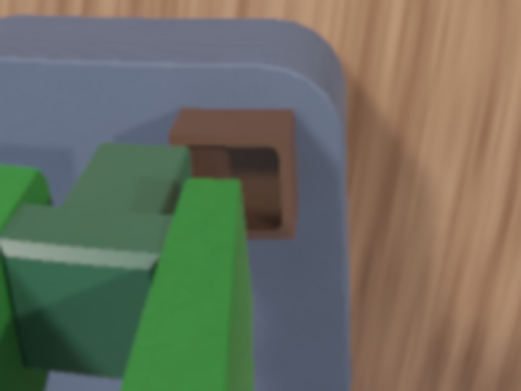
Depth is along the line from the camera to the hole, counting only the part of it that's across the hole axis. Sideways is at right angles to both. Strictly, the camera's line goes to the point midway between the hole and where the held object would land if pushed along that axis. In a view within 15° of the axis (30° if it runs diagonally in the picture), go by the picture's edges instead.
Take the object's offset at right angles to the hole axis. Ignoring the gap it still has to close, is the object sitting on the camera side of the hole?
Yes
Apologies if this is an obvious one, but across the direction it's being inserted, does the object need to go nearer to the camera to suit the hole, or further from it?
further
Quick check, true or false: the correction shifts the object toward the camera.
False
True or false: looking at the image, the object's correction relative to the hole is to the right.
True
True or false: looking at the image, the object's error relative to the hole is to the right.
False
